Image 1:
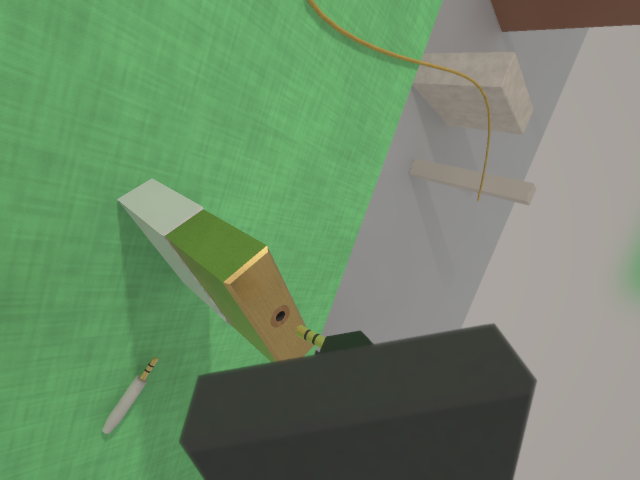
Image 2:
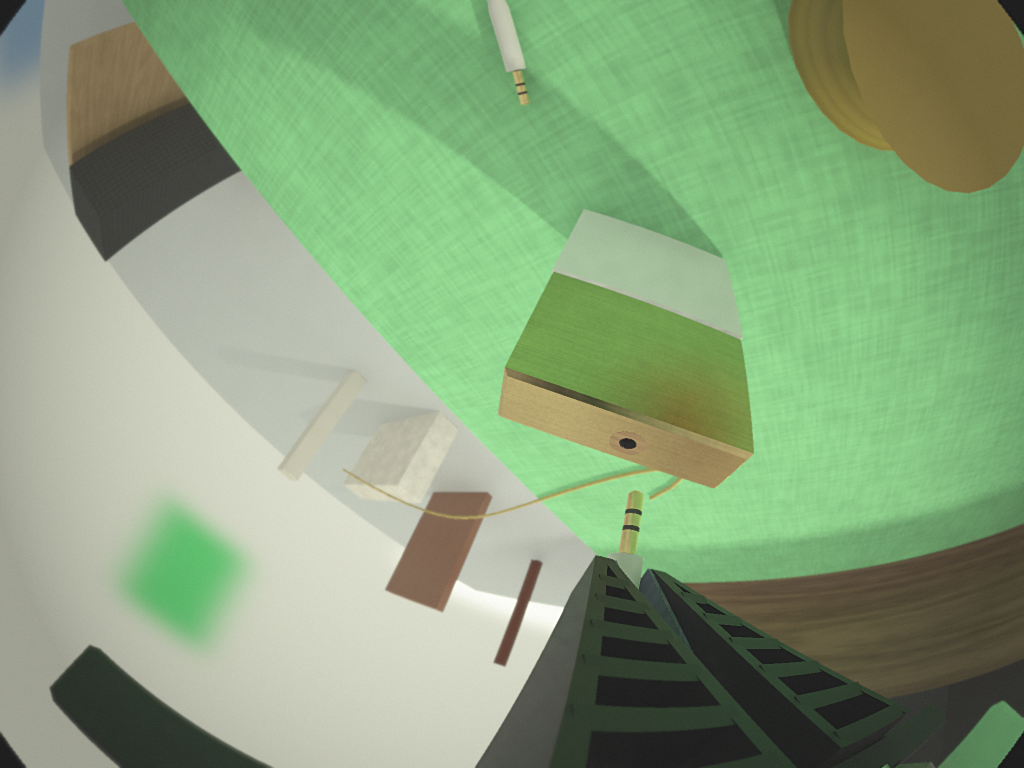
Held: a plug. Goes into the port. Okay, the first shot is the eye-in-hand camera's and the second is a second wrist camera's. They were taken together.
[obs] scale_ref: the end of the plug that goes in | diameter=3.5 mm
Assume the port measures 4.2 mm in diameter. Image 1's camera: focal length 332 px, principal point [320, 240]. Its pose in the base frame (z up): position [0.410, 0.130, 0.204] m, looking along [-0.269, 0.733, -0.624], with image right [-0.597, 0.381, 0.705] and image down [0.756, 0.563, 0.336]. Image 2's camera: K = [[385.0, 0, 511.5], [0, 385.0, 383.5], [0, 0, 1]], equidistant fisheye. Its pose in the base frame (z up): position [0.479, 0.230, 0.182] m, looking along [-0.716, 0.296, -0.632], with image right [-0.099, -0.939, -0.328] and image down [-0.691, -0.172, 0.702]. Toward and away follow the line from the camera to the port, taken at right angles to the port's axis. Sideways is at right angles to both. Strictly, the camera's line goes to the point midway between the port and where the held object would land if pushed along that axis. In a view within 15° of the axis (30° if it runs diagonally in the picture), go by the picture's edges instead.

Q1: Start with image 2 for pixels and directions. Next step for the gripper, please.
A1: Swing the plug's back end 3° left and 7° towards the camera, pivoting on its tip. Move the plug 4 mm left. Then push it straight in.

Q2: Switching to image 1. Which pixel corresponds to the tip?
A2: [298, 329]

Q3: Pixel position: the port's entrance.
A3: [280, 316]

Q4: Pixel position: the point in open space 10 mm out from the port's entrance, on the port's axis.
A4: [298, 330]

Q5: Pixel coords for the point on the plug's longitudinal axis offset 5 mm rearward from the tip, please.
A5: [309, 335]

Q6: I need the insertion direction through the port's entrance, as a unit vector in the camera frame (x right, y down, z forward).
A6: [-0.71, -0.34, 0.62]

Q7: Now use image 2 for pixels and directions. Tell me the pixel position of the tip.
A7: [636, 492]

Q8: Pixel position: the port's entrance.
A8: [627, 443]

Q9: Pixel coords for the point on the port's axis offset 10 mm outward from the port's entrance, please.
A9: [620, 480]

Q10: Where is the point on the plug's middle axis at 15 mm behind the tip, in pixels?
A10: [625, 562]

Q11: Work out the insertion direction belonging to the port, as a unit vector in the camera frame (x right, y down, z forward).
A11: [0.33, -0.70, 0.63]

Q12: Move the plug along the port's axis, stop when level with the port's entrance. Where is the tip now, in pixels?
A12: [644, 446]

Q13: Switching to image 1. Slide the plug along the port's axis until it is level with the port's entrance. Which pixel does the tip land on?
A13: [275, 312]
